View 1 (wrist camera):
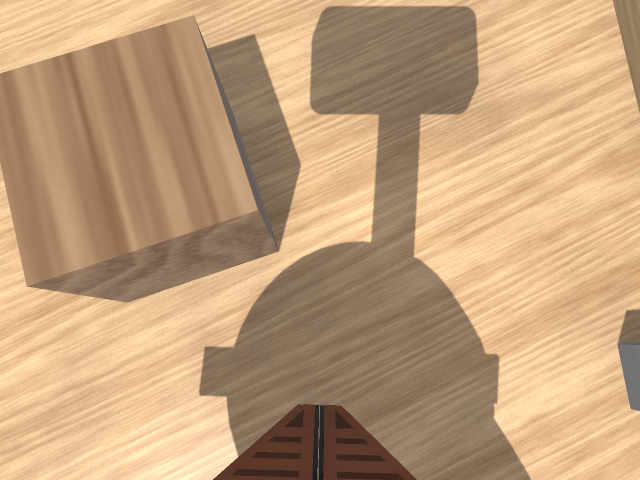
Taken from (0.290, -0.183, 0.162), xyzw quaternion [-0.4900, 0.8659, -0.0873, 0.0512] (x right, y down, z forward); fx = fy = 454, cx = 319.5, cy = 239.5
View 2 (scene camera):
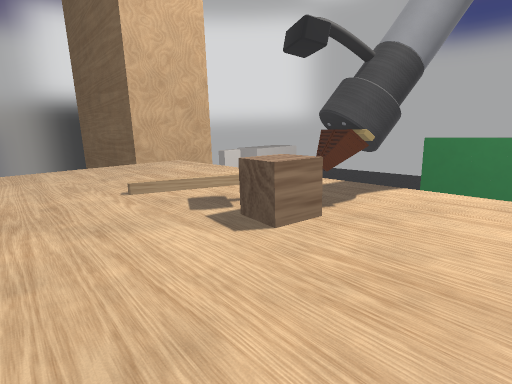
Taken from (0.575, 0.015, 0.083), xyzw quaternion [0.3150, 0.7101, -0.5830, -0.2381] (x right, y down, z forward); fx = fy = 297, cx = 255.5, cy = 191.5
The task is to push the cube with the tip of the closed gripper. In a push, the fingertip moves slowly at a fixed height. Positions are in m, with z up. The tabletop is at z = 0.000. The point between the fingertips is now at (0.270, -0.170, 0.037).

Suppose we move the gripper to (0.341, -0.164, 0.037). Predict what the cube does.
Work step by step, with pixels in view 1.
The push goes from (319, 423) to (175, 210).
In view 1, it goes mostly up.
The center of mass is at (156, 179). Projected to the push's height, it's at (145, 170).
The push's line passes through the center of mass.
Pushing up, through the center of mass, slides it with almost no turn.
Answer: It slides along with almost no turn.

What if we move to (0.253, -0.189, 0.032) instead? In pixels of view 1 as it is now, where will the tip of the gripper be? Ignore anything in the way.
(413, 441)

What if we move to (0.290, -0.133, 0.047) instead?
(143, 442)
